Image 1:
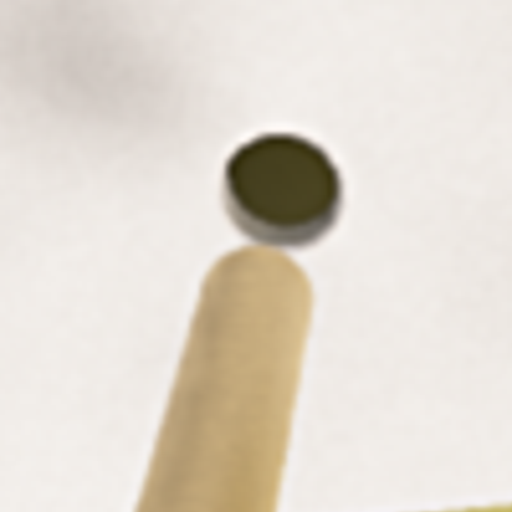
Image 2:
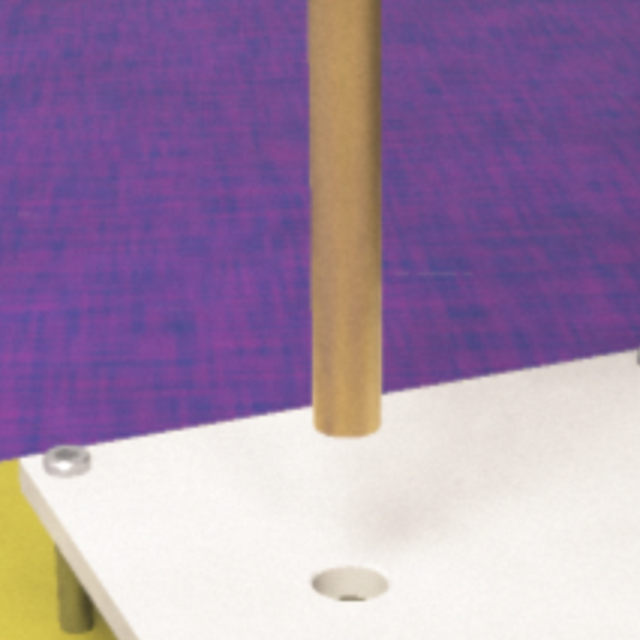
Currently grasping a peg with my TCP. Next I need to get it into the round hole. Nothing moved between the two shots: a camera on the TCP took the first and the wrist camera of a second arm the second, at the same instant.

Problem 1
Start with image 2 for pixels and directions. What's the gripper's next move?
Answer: It's lined up and straight, so push it straight in.
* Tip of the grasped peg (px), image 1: (256, 299)
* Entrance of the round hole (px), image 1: (279, 192)
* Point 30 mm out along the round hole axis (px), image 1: (243, 344)
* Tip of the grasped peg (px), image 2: (347, 424)
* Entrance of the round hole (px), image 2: (350, 580)
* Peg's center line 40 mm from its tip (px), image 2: (345, 98)
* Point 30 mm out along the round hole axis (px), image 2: (349, 354)
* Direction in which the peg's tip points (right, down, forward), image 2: [0.05, 0.93, 0.36]
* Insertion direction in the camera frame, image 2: [0.06, 0.93, 0.37]
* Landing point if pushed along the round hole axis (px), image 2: (348, 581)
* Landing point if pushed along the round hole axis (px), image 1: (280, 196)

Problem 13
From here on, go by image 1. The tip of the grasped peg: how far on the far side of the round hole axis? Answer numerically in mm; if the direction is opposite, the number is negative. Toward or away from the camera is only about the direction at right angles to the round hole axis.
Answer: 0.3
